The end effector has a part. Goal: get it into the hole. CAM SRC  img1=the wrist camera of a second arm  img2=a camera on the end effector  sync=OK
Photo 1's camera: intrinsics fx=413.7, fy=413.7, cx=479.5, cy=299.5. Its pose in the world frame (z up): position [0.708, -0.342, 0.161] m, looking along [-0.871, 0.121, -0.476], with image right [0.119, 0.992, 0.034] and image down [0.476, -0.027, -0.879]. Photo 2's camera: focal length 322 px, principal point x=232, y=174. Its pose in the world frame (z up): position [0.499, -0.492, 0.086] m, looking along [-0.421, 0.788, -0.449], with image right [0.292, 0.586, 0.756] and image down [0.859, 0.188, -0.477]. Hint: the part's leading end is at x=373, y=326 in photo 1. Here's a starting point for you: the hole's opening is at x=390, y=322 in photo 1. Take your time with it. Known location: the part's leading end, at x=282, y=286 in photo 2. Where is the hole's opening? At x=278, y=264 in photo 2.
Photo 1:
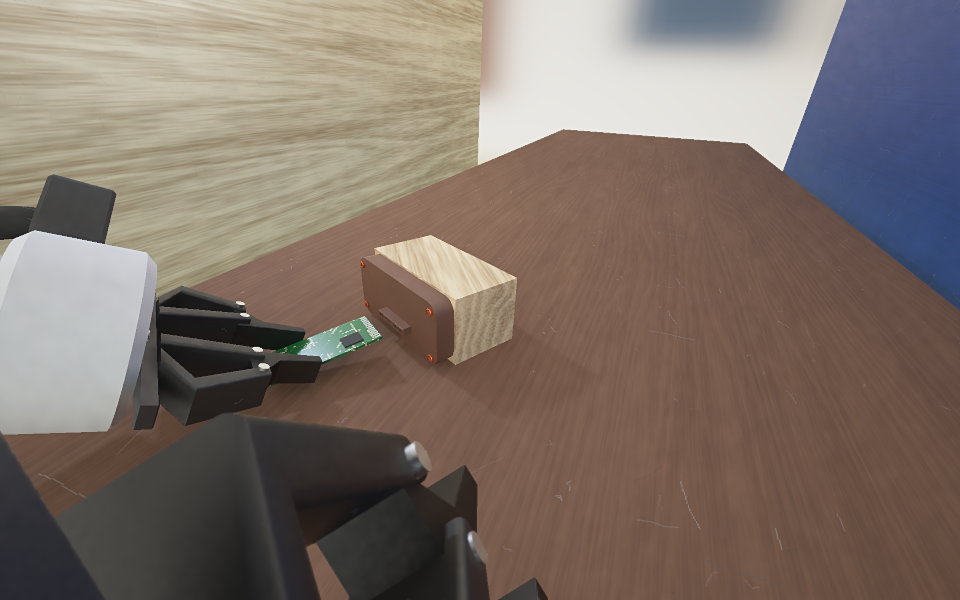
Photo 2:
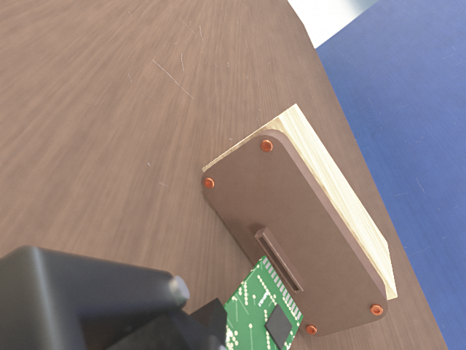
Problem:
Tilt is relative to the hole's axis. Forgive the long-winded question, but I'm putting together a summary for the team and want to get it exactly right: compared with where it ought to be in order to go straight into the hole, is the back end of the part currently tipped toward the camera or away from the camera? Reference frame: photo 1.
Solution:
Away
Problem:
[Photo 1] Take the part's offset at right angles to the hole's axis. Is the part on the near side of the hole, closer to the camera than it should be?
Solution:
Yes
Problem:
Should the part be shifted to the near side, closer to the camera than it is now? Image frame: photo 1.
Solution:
No
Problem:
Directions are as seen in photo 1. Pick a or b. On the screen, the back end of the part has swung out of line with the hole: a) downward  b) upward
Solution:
a
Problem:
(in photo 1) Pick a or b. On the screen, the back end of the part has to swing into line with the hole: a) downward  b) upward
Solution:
b
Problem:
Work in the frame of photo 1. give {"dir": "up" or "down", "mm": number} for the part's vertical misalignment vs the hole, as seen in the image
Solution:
{"dir": "up", "mm": 1.0}
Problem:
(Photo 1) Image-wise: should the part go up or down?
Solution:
Down
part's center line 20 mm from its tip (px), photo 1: x=341, y=339
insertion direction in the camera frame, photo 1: [0.77, -0.28, 0.58]
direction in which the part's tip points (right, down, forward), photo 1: [0.82, -0.36, 0.45]
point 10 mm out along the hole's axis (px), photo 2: x=273, y=278
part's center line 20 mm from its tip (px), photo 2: x=261, y=321
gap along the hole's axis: 1.27 cm
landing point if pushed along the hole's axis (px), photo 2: x=288, y=267
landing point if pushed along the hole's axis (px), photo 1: x=392, y=320
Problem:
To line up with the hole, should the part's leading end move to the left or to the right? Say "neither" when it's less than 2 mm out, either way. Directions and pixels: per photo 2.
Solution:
left
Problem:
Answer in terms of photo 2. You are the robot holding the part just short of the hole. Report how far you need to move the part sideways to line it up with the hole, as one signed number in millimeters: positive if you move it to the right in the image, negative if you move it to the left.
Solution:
-4.2 mm
